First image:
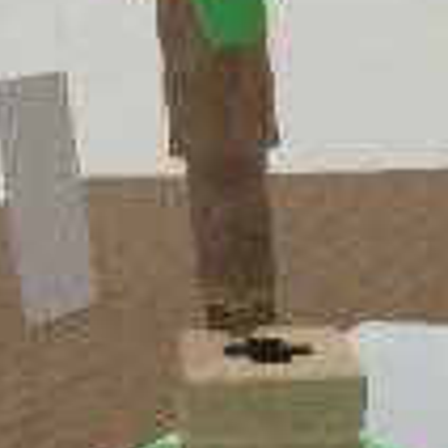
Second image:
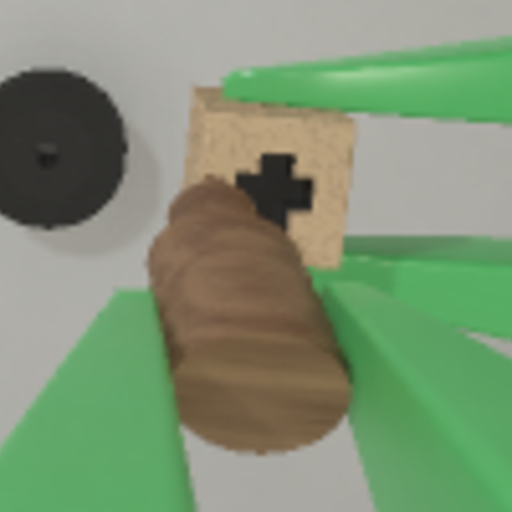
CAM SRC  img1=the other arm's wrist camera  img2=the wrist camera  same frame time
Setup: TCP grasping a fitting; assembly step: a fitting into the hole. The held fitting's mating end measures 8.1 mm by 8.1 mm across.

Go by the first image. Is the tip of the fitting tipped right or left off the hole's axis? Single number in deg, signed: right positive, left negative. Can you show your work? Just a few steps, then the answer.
Tip at (242, 326)
30 mm back along its center line: (217, 76)
If it were straight, that would be at (245, 74)
The difference has a component of 27.6 px left
At about 8.71 px/mm, that's 27.6 / 8.71 = 3.2 mm
Its rear end leans asin(3.2 / 30) = 6° that way, so its tip points right
Answer: +6
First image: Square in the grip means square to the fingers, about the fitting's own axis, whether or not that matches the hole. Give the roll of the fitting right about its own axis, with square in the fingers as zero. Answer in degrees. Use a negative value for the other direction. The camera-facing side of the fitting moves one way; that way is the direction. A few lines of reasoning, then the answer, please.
Across its tip, its midline runs from (209, 329) to (274, 323)
Square in the fingers, that would run from (210, 331) to (274, 321)
So it's rolled about 10° left
Answer: -10
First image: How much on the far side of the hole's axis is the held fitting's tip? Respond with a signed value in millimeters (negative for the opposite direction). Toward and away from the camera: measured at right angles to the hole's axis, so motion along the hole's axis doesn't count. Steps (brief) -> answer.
The first image: tip at (242, 326), hole at (267, 350)
The second image: tip at (208, 205), hole at (274, 192)
Let g be the gap along the axis, d the offset away from the first image's camera, and s the offset to the right in the first image
s ≈ -3.0 mm
In the first image it looks 2.8 mm out along the axis: 0.96 g + 0.29 d = 2.8
In the second image it looks -2.9 mm out along the axis: 0.23 g - 0.66 d - 0.71 s = -2.9
Solving: g = 0.6 mm, d = 7.8 mm
Answer: +7.8
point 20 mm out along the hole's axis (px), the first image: (271, 175)
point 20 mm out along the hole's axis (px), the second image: (296, 227)
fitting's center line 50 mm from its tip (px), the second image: (256, 377)
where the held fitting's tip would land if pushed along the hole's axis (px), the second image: (208, 204)
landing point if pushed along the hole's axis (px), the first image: (242, 331)
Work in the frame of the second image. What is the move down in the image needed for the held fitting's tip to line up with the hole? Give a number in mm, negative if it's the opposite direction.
-1.3
